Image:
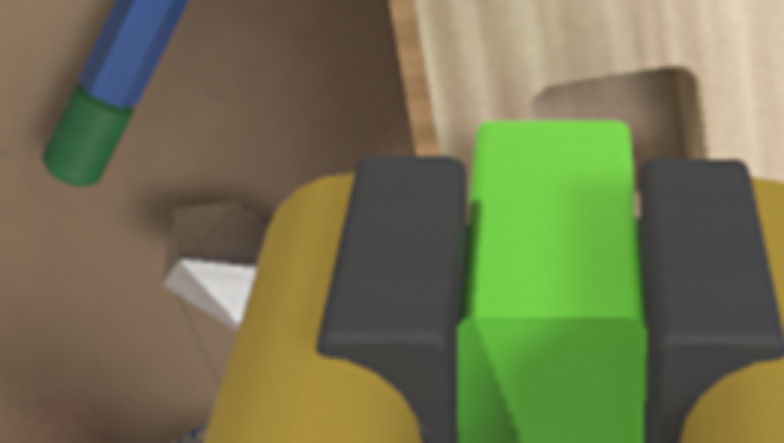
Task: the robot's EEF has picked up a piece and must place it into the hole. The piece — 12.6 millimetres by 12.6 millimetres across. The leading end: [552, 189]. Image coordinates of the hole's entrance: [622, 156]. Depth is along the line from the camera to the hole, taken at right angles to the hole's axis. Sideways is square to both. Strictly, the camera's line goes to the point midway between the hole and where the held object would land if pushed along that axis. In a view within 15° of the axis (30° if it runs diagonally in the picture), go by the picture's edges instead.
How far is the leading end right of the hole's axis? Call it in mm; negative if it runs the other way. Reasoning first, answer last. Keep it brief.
Leading end at [552, 189], hole at [622, 156]
Gap along the axis ≈ 5.3 mm
Pushed straight in, it lands at [545, 167]
Its miss has a component of 76.2 px left
Scale that way ≈ 11.65 px/mm
Offset = 76.2 / 11.65 = 6.5 mm
Final answer: -6.5
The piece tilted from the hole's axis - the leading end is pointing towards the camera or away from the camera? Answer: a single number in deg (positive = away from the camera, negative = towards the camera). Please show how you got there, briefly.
Leading end at [552, 189]
30 mm back along its center line: [551, 394]
If it were straight, that would be at [607, 348]
The difference has a component of 24.1 px away from the camera
At about 13.28 px/mm, that's 24.1 / 13.28 = 1.8 mm
Its back end leans asin(1.8 / 30) = 3° that way, so its leading end points towards the camera
Final answer: -3
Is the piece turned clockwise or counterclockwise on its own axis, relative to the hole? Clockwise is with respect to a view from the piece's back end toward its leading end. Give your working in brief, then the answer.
Across its leading end, its midline runs from [476, 189] to [628, 190]
Matched to the hole, that would run from [477, 198] to [628, 180]
So it's rolled about 8° clockwise
Final answer: clockwise
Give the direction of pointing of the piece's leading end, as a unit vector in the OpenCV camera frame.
[-0.01, -0.39, 0.92]
